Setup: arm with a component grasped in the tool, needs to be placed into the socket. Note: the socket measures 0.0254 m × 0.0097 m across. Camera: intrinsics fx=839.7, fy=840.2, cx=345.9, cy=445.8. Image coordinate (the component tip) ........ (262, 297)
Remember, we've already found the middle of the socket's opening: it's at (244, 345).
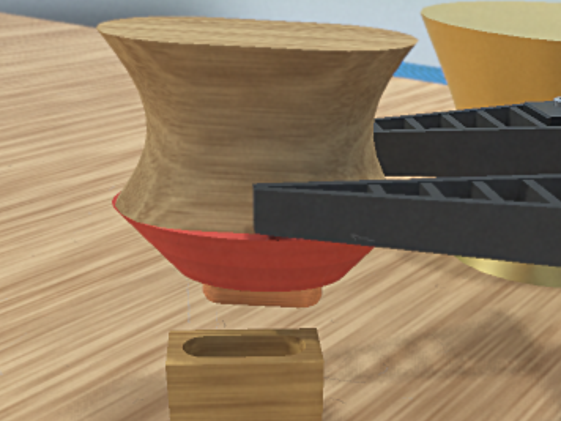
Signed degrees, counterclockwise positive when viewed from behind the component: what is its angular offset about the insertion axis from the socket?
-8.5

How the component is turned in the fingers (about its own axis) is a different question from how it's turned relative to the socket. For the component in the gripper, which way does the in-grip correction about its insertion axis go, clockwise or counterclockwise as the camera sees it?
counterclockwise

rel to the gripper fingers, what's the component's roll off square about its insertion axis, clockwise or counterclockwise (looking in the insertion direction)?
clockwise

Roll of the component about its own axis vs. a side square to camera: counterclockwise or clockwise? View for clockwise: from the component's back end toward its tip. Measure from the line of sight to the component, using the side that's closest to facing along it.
Clockwise

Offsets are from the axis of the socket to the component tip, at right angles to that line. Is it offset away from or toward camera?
Away

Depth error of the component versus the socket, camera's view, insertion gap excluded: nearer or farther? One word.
farther
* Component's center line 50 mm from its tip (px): (259, 33)
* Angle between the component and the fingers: 90.0°
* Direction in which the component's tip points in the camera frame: [-0.04, 0.84, 0.54]
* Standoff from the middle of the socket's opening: 8 mm
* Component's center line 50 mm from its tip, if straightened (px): (259, 33)
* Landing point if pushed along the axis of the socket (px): (263, 330)
